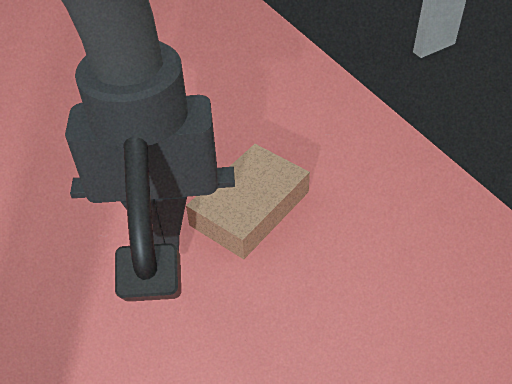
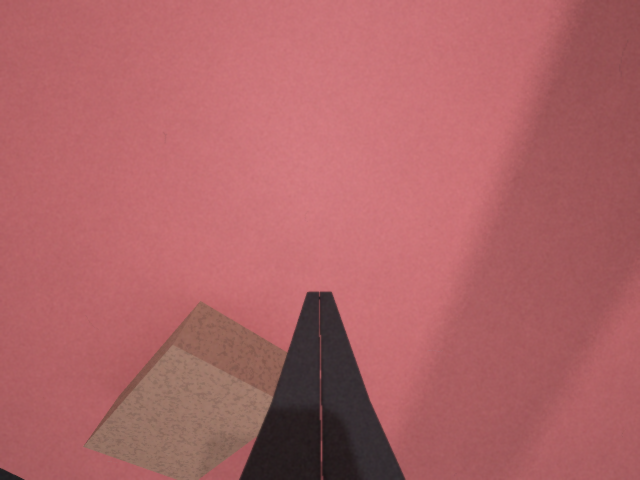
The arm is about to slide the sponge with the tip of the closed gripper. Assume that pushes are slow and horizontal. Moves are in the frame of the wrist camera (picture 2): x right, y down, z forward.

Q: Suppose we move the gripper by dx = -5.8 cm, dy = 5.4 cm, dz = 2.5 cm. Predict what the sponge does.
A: It slides along with almost no turn.

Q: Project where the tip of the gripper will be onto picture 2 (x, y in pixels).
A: (210, 388)
